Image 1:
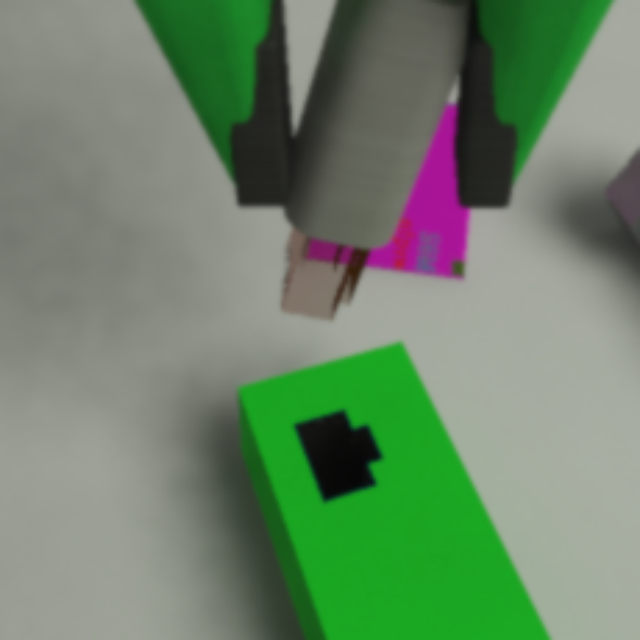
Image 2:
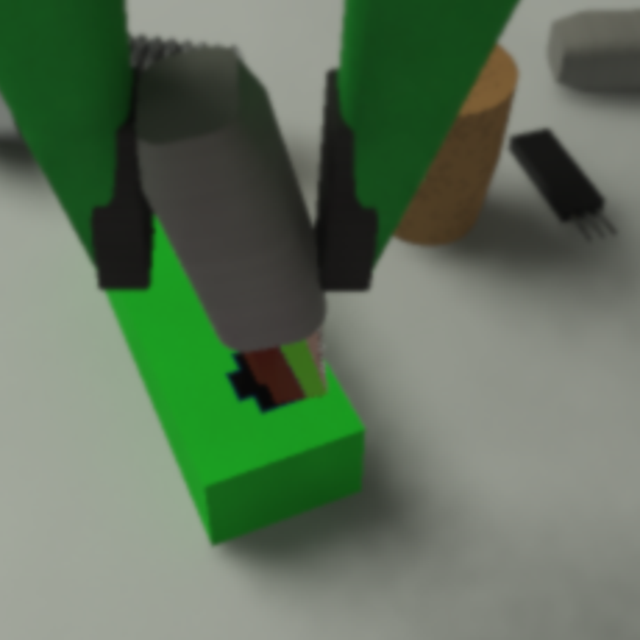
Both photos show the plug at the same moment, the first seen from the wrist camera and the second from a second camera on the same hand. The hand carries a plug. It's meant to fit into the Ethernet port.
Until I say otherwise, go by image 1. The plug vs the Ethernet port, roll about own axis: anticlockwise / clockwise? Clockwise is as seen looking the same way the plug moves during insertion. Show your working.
Across its lower end, its midline runs from [274, 278] to [340, 291]
Matched to the Ethernet port, that would run from [275, 287] to [338, 282]
So it's rolled about 21° clockwise
=> clockwise
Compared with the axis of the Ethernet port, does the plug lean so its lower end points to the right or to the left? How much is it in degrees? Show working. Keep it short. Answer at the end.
Lower end at [307, 284]
30 mm back along its center line: [373, 100]
If it were straight, that would be at [310, 104]
The difference has a component of 62.7 px to the right
At about 9.08 px/mm, that's 62.7 / 9.08 = 6.9 mm
Its upper end leans asin(6.9 / 30) = 13° that way, so its lower end points to the left
=> left, 13 deg
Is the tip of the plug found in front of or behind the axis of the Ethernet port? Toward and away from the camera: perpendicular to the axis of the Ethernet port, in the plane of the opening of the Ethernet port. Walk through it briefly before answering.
Image 1: lower end at [307, 284], Ethernet port at [334, 454]
Image 2: lower end at [299, 362], Ethernet port at [268, 375]
Let g be the gap along the axis, d the offset away from image 1's camera, and s the offset to the right in image 1
s ≈ -4.1 mm
In image 1 it looks 21.0 mm out along the axis: 0.53 g + 0.85 d + 0.02 s = 21.0
In image 2 it looks 1.5 mm out along the axis: 0.62 g - 0.78 d = 1.5
Solving: g = 18.8 mm, d = 13.1 mm
=> behind
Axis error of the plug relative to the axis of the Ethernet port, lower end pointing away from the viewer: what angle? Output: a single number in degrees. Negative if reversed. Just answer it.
-4
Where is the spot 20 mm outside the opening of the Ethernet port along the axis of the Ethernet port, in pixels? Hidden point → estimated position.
[338, 362]
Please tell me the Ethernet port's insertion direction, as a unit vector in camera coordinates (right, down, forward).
[-0.06, 0.71, 0.70]
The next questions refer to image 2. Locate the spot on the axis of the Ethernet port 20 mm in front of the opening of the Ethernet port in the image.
[264, 284]
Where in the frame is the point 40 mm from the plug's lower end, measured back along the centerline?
[208, 145]
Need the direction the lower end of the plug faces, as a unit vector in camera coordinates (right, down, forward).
[0.27, 0.61, 0.75]
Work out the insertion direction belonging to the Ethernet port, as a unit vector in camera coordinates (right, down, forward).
[0.04, 0.69, 0.72]
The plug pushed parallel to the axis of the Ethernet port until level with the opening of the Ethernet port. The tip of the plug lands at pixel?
[300, 446]
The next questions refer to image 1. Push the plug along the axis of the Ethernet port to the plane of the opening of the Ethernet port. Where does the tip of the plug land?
[306, 372]
